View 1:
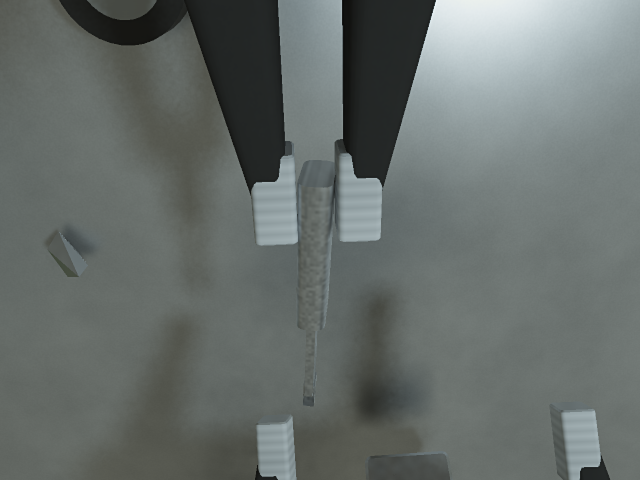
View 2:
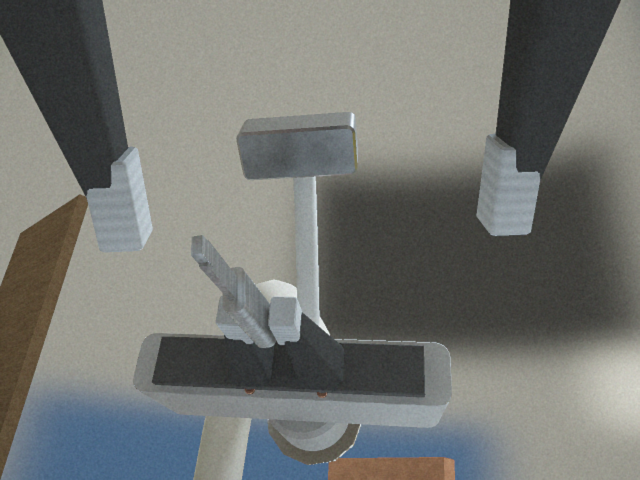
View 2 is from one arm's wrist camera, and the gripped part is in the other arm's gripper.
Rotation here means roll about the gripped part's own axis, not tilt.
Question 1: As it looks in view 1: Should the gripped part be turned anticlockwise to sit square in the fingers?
Yes
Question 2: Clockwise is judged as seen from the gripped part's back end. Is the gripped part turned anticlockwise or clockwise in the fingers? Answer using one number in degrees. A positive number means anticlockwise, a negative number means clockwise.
-8
